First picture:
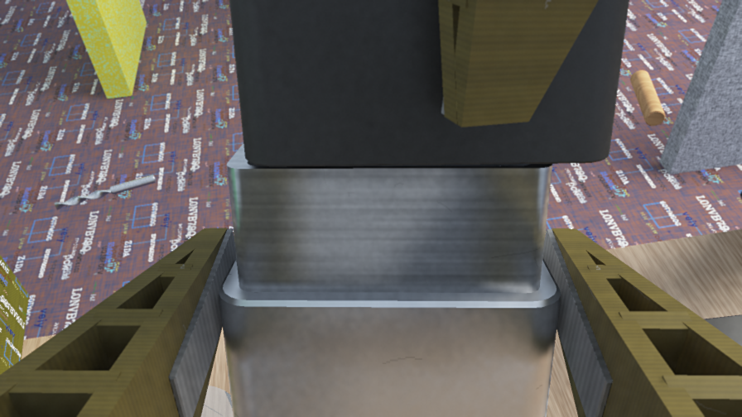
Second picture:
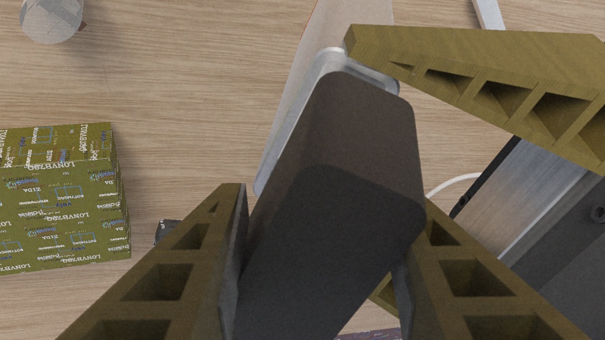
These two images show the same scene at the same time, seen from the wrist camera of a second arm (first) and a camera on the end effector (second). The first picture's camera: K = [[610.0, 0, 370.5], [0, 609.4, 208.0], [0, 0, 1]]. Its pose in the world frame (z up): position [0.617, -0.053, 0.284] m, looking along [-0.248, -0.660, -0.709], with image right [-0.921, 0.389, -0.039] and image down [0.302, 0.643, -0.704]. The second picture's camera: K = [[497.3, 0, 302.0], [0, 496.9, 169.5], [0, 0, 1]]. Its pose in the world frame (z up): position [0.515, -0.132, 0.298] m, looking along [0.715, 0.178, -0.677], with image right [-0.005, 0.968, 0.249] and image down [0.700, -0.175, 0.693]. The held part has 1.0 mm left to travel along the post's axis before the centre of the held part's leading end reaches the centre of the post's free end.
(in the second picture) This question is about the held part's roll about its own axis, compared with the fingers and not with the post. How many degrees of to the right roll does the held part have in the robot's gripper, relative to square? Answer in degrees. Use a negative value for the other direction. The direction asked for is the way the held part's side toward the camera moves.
+25
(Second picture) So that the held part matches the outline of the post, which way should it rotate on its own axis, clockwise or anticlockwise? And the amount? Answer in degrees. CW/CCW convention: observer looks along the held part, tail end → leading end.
0 degrees
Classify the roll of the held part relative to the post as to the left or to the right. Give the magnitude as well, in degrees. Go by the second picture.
0 degrees
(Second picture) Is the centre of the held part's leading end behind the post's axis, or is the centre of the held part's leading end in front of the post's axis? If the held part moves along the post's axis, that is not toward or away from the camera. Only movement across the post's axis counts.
In front
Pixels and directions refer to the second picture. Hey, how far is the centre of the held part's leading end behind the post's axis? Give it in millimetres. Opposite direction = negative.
-4
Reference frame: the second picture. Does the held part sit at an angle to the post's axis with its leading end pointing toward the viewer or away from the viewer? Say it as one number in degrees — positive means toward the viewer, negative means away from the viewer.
0
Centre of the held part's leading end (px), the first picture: [422, 144]
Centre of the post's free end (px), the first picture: [388, 151]
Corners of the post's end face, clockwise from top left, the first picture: [248, 137], [530, 136], [556, 168], [222, 168]
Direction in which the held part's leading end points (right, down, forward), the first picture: [0.02, 0.93, 0.37]
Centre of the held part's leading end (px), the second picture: [321, 176]
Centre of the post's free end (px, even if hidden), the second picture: [312, 189]
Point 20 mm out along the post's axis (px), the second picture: [301, 257]
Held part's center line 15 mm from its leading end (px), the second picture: [314, 226]
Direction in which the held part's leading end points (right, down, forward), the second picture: [0.12, -0.58, 0.81]
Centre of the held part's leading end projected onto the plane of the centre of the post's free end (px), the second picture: [322, 173]
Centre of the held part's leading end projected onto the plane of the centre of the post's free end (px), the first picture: [422, 151]
